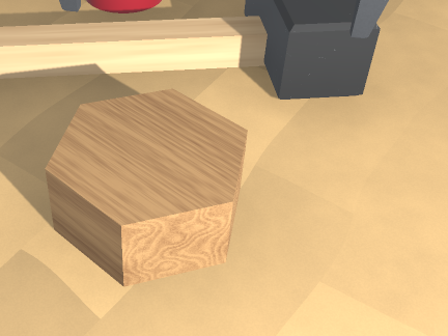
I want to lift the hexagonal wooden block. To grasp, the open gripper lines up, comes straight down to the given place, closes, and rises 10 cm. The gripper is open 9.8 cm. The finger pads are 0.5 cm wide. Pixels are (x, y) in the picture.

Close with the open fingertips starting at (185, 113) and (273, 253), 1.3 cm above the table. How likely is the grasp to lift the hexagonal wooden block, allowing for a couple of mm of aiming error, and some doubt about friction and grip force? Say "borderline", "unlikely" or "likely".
unlikely
